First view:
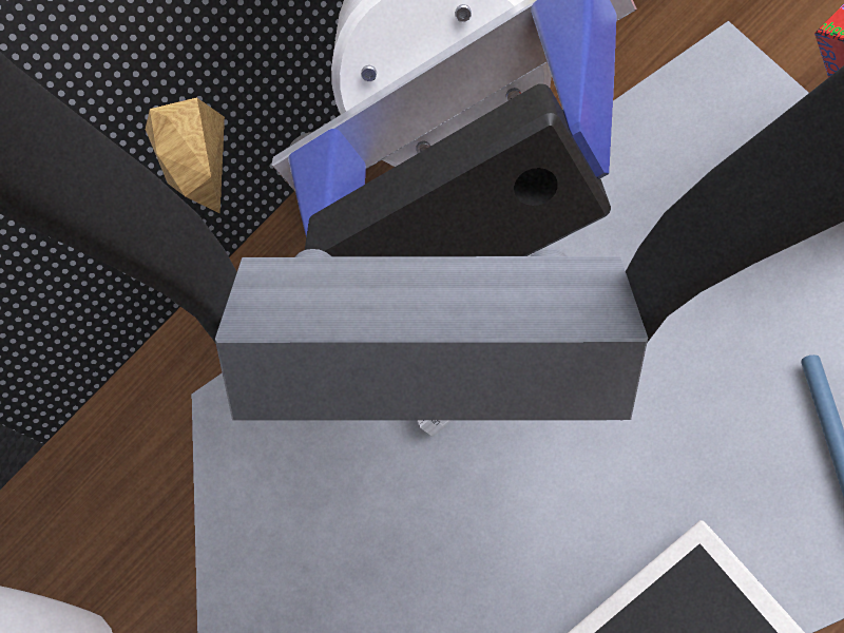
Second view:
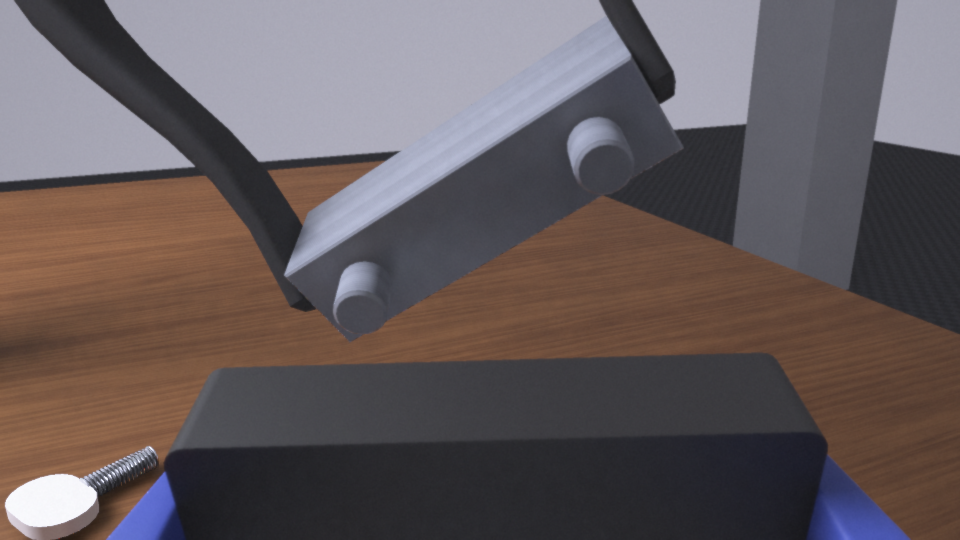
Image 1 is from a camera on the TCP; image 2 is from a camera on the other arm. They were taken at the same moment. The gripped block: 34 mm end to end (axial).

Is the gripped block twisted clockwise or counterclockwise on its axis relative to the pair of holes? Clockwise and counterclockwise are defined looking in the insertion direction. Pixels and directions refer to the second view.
Clockwise

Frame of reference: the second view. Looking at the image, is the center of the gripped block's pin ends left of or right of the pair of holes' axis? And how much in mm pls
Left, 2.6 mm

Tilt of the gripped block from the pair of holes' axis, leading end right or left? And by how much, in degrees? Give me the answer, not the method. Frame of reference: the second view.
Right, 1 deg

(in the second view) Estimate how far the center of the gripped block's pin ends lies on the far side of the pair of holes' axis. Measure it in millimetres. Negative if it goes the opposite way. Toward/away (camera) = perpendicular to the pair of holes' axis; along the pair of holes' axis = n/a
-13.7

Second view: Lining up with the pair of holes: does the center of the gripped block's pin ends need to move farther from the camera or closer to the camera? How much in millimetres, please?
Farther, 13.7 mm

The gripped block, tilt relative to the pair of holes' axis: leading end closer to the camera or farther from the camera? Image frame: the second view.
Farther

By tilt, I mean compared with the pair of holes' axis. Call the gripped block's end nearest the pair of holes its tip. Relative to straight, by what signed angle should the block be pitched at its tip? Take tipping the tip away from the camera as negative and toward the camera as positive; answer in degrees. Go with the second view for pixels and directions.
+4°
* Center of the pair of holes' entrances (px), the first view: (449, 233)
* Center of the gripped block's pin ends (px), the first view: (430, 266)
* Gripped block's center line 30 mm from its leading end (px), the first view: (430, 365)
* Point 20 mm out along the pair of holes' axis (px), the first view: (453, 286)
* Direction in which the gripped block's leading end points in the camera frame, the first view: [0.01, -0.61, 0.79]
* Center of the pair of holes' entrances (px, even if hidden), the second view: (497, 440)
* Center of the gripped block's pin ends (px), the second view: (475, 246)
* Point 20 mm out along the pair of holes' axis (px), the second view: (494, 352)
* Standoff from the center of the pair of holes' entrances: 29.1 mm
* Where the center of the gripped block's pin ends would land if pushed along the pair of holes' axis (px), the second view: (475, 353)
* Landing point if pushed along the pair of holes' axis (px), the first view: (426, 186)

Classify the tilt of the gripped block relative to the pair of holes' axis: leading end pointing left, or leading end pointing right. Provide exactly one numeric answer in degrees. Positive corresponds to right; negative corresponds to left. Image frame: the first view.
1
